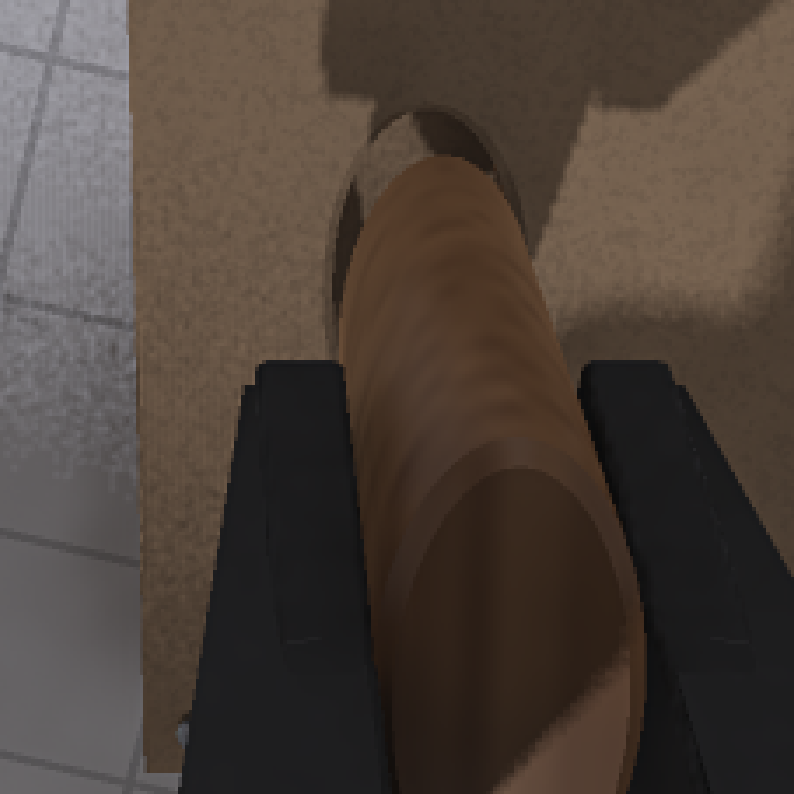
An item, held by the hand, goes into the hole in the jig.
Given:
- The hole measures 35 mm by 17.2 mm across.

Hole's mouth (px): (426, 291)
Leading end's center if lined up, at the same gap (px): (441, 354)
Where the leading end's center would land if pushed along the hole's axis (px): (420, 275)
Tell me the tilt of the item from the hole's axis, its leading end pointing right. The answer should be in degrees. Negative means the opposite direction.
1.2
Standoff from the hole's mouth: 11.1 mm
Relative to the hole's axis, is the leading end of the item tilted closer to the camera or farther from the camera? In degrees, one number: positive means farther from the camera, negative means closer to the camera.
-0.1
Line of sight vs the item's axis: 29.9°
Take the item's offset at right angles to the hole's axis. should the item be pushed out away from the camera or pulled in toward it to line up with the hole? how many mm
pushed out away from the camera, 1.7 mm
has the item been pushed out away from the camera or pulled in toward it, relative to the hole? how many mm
pulled in toward the camera, 1.7 mm
